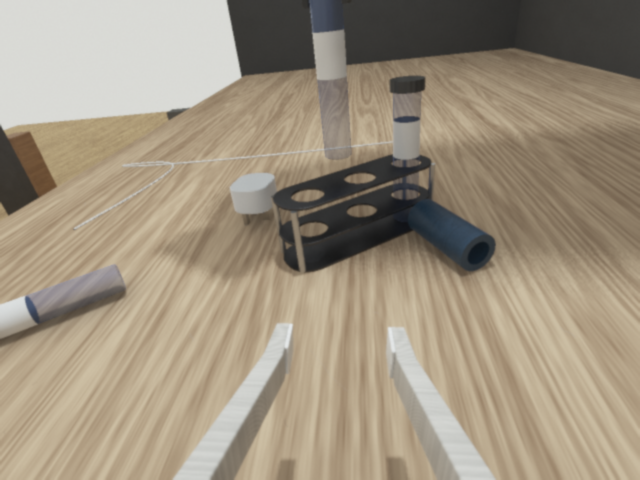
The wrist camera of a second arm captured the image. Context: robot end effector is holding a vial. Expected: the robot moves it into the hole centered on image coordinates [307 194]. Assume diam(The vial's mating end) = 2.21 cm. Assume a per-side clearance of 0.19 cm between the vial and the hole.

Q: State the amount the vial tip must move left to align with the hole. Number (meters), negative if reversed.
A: 0.0276
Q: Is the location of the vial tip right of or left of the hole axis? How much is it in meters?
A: Right, 0.0276 m
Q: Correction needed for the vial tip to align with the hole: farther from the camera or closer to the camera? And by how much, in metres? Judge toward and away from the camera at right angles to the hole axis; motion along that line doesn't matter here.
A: Closer, 0.0353 m
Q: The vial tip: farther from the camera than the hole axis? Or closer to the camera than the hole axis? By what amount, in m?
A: Farther, 0.0353 m
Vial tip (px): (338, 155)
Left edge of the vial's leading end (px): (326, 157)
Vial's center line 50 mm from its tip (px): (333, 92)
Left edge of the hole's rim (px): (290, 196)
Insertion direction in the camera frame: [0.10, 0.85, 0.51]
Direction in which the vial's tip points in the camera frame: [0.10, 0.85, 0.51]
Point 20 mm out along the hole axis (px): (304, 169)
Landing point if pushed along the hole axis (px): (339, 173)
